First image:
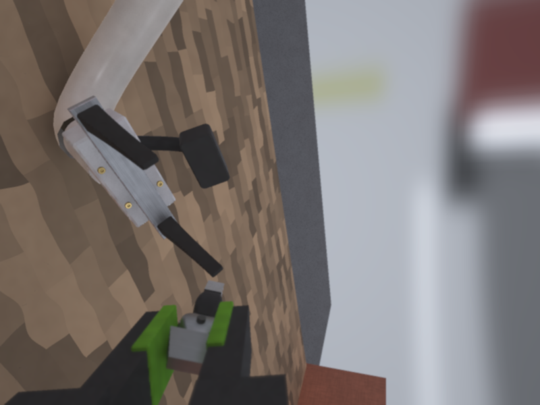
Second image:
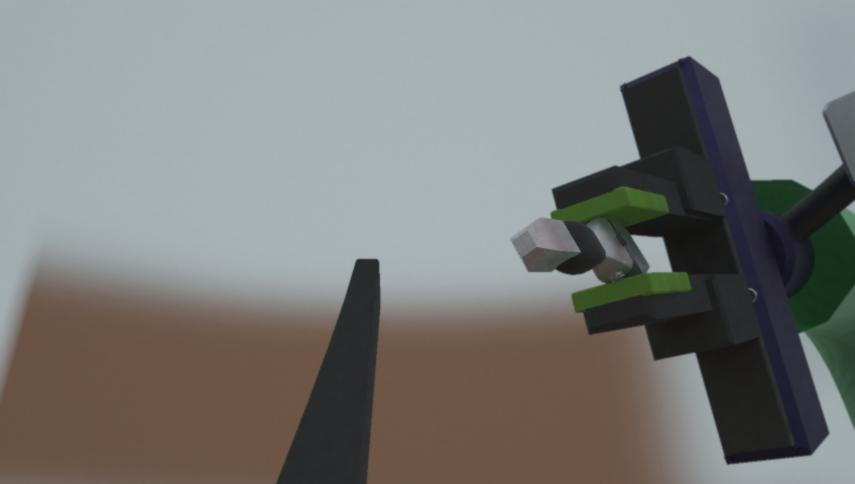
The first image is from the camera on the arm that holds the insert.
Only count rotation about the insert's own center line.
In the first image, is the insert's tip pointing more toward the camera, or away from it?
away
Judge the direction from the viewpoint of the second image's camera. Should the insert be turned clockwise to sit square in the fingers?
yes
